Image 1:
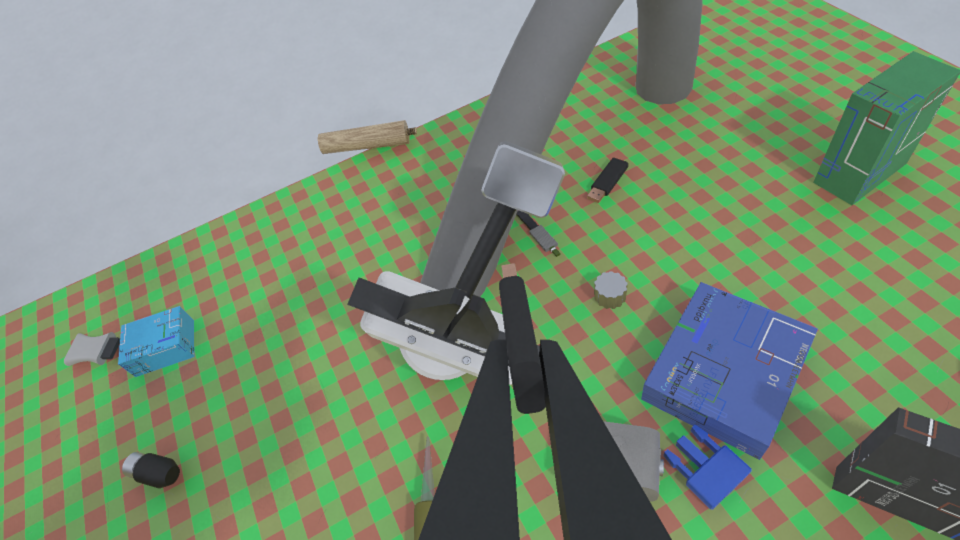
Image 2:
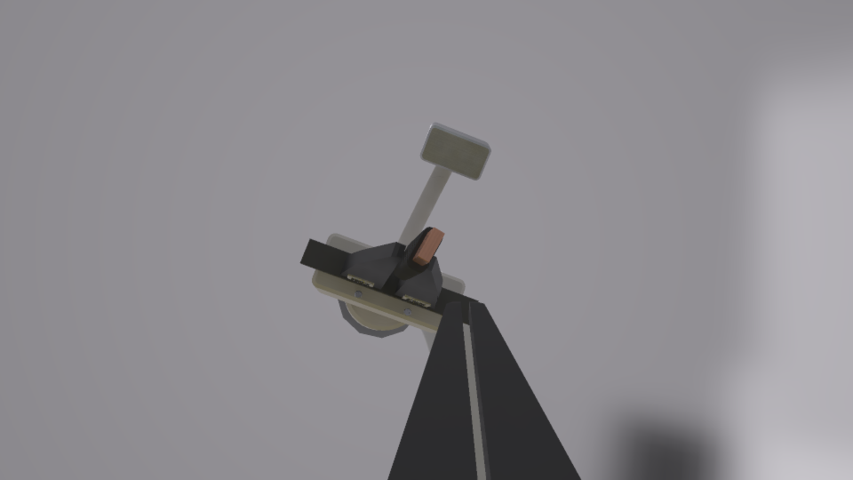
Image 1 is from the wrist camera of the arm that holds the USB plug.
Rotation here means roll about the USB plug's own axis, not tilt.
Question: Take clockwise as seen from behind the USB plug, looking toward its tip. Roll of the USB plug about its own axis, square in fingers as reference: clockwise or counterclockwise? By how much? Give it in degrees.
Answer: Counterclockwise, 10°
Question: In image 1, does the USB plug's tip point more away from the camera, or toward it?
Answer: Away
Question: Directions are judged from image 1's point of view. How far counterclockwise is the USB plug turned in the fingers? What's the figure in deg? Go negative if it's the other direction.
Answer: +10
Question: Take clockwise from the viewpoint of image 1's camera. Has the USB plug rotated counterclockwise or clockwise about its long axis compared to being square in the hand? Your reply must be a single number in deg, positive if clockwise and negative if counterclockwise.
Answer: -10
